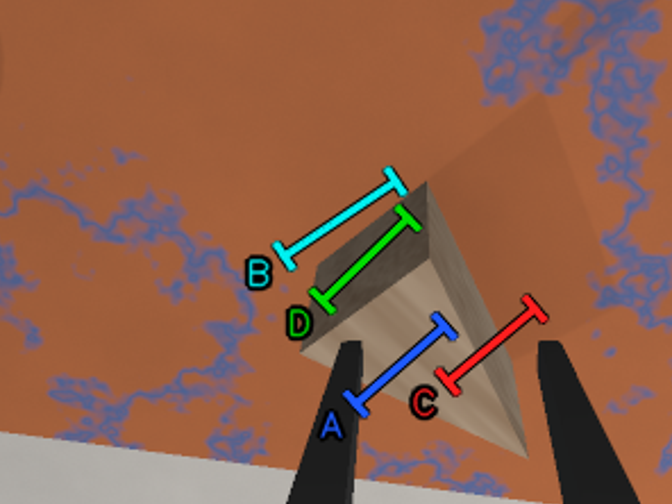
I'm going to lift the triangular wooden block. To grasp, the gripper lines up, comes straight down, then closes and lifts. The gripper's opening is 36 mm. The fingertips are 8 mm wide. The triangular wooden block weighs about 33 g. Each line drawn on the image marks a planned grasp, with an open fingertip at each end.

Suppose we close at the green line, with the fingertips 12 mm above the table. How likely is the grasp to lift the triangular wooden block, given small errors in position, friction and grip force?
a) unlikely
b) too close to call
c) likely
a
